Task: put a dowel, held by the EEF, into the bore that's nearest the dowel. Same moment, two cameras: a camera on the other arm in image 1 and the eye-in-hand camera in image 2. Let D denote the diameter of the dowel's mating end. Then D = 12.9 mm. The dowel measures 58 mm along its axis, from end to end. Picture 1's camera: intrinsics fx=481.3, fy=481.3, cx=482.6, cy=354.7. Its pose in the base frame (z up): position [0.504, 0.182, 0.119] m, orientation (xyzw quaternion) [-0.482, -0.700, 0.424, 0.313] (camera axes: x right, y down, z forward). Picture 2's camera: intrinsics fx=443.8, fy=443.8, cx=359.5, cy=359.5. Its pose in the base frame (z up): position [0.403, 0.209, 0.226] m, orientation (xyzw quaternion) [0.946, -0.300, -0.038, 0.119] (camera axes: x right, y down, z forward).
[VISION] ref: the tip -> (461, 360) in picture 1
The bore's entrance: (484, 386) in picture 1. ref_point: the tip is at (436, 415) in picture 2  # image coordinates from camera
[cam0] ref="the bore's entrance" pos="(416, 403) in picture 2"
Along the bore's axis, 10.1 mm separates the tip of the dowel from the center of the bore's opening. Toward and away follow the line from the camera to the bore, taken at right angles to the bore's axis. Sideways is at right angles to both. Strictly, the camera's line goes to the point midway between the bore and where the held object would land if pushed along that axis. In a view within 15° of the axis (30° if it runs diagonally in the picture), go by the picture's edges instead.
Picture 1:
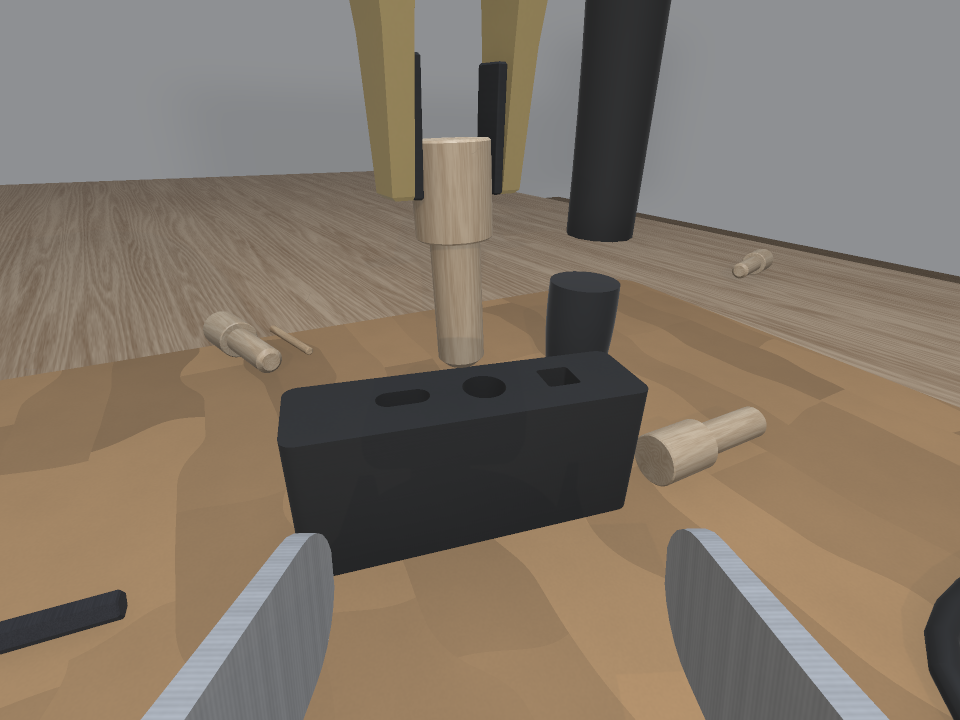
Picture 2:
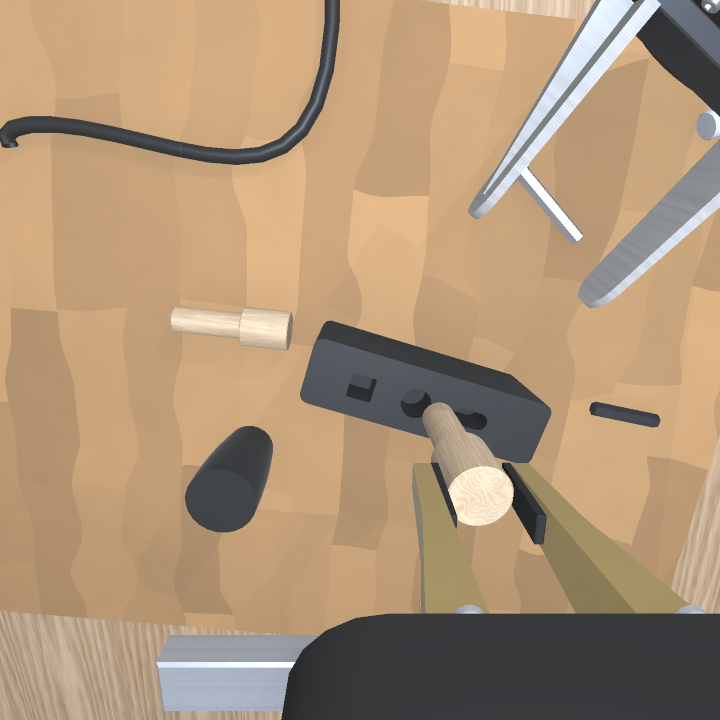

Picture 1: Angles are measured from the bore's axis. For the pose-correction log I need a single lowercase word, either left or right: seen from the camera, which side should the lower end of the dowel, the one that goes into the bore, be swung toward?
left
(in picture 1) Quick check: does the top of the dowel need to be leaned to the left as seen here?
No.
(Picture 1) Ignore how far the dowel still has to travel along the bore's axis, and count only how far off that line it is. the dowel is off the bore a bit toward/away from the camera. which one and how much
toward, 3.0 mm
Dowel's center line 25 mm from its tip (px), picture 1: (456, 275)
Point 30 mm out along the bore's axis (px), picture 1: (487, 291)
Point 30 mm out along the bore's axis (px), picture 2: (426, 432)
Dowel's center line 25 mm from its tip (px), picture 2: (452, 443)
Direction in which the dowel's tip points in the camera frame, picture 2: [-0.05, -0.28, 0.96]
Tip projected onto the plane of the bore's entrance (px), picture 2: (433, 406)
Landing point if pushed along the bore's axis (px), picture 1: (461, 391)
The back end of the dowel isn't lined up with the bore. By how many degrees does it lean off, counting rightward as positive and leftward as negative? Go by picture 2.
+2°
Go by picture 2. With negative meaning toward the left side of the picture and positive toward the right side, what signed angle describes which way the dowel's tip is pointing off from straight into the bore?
-2°
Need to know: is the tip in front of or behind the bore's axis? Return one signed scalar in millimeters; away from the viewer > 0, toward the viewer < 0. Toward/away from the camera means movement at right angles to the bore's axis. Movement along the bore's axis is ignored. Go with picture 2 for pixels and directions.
4.1
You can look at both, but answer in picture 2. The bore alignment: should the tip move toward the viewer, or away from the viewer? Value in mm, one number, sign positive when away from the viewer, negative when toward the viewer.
-4.1
